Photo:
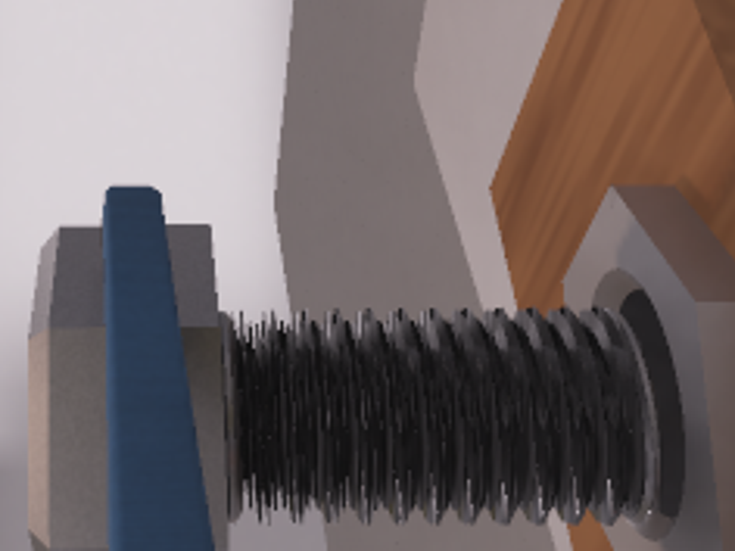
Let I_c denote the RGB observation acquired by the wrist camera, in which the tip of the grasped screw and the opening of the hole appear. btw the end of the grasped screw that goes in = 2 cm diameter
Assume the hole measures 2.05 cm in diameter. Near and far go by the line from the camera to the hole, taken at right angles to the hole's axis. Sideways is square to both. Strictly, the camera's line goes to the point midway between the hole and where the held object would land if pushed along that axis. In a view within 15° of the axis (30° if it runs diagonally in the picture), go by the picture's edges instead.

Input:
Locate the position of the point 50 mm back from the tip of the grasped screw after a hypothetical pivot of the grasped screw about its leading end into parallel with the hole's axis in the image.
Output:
(114,406)
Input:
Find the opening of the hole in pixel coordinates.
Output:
(631,399)
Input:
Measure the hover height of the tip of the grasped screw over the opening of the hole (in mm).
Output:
0.7 mm
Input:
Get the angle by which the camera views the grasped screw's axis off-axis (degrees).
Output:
74 degrees
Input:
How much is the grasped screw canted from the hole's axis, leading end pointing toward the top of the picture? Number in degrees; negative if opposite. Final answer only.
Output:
1
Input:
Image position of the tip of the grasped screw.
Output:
(629,413)
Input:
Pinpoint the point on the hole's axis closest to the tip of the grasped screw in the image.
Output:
(624,399)
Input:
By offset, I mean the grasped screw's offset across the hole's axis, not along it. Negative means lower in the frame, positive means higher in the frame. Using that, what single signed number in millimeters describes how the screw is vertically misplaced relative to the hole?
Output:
-1.2 mm
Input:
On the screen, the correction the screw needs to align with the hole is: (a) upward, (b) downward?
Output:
(a) upward
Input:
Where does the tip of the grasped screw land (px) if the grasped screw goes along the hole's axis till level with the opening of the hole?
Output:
(637,413)
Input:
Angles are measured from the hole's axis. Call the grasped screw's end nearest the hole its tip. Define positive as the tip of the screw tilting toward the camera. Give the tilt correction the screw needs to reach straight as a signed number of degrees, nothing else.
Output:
-3
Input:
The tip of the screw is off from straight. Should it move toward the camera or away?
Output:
away
